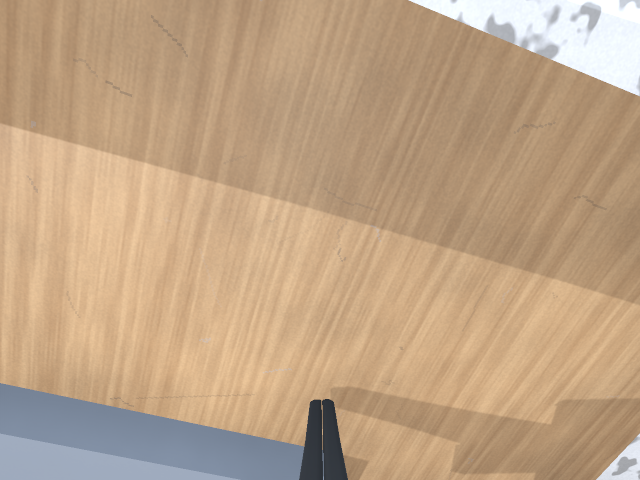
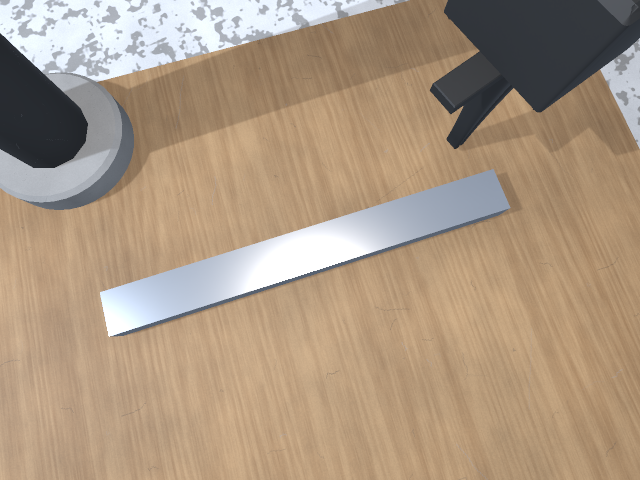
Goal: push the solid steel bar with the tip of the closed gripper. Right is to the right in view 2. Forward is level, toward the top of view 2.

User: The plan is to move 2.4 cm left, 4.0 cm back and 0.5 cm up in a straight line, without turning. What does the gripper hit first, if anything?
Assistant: The solid steel bar
